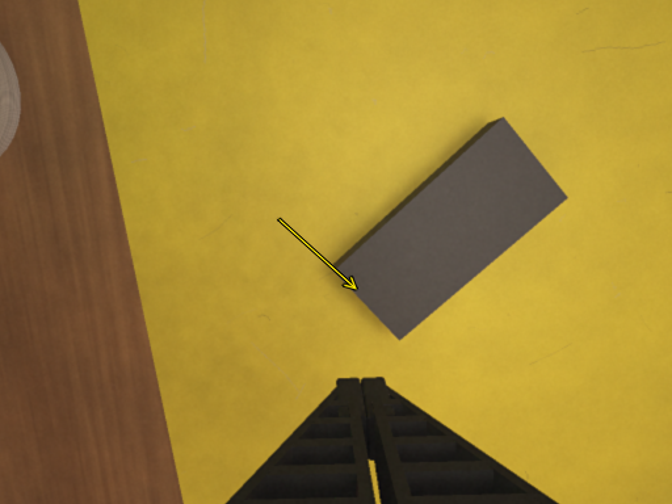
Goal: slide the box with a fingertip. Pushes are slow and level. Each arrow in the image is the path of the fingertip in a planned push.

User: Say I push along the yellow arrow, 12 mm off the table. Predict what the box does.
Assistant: It slides, and turns counterclockwise by about 20° (seen from above).
